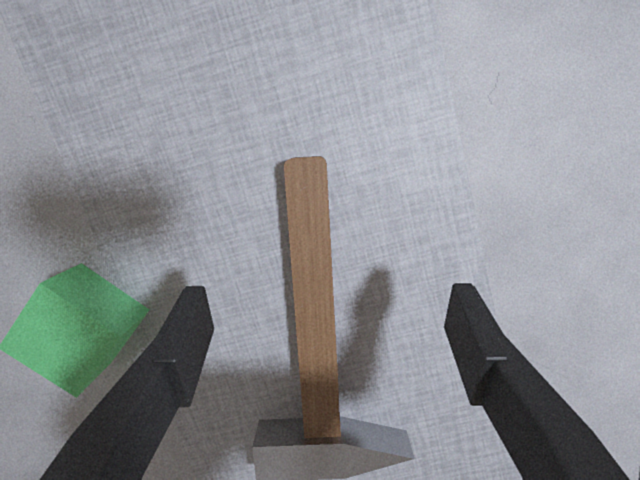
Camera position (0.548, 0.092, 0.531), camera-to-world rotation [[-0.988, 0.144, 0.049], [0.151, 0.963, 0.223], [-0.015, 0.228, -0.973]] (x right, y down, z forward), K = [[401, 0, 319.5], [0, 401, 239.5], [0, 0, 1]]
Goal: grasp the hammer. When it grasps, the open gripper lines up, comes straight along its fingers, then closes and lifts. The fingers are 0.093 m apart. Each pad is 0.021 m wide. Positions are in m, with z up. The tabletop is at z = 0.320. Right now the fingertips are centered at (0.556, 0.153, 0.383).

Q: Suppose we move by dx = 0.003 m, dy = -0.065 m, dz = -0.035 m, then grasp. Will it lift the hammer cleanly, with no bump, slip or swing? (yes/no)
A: no
